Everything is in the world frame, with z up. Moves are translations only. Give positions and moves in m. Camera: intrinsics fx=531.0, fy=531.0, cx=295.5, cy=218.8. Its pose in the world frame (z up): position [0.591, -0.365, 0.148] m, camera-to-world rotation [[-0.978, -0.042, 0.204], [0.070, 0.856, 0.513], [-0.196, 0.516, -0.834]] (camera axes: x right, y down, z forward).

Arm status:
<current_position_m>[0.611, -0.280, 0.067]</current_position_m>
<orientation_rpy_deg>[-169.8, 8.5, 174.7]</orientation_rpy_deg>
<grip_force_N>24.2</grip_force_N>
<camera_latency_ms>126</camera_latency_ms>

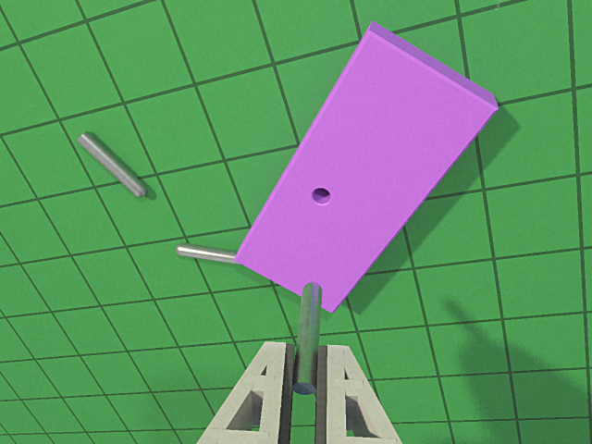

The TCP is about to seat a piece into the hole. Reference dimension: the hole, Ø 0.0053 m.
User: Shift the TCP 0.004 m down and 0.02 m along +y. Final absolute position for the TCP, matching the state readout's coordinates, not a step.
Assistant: [0.611, -0.260, 0.063]
